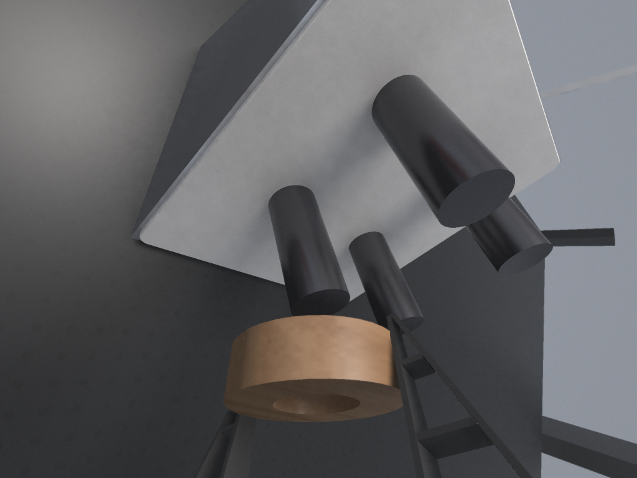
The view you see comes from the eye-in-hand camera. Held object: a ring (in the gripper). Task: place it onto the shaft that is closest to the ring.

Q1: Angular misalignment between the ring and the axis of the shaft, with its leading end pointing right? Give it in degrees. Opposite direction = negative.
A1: 13

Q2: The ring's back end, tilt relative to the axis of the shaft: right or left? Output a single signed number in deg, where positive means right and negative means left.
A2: -13

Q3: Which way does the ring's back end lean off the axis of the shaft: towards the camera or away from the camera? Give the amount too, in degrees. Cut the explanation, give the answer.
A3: 2° towards

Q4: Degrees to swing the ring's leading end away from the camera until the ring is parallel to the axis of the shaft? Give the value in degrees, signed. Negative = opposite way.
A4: -2

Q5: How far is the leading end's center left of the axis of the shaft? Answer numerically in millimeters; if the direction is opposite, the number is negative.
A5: 6.2

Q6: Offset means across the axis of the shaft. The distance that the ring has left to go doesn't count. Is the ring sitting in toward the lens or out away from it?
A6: in

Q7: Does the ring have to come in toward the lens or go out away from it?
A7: out

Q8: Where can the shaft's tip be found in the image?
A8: (321, 305)

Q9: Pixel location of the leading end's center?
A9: (315, 351)

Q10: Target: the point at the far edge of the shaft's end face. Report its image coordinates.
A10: (323, 317)

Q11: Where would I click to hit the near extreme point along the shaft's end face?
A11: (317, 291)

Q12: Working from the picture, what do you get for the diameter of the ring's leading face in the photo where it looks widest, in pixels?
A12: 166

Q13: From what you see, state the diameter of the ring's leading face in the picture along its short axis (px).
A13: 61

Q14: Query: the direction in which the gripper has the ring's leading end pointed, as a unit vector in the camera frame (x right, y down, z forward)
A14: [-0.02, -0.77, 0.63]

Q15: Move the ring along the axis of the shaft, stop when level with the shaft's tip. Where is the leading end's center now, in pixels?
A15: (301, 295)

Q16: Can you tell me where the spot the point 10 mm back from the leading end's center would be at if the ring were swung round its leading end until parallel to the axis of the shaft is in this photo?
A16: (323, 381)

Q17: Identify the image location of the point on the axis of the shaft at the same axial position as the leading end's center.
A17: (335, 357)
